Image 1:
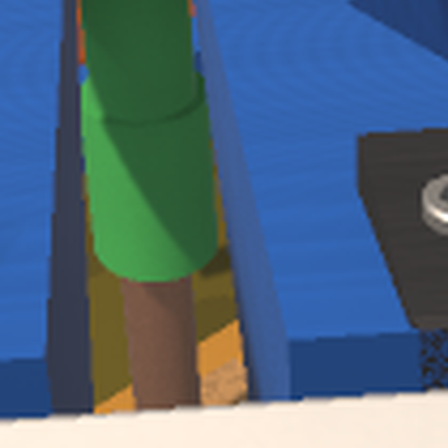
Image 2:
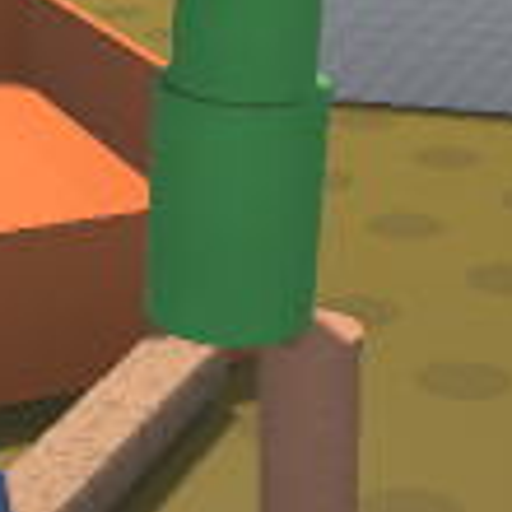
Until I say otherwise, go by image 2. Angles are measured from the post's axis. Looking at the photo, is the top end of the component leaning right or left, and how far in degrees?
Right, 4°
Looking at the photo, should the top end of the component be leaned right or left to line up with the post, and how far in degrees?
Left, 4°
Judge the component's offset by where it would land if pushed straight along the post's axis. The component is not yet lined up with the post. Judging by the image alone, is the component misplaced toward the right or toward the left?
Toward the left
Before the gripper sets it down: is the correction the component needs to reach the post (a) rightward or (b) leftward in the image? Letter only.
a
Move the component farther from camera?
No
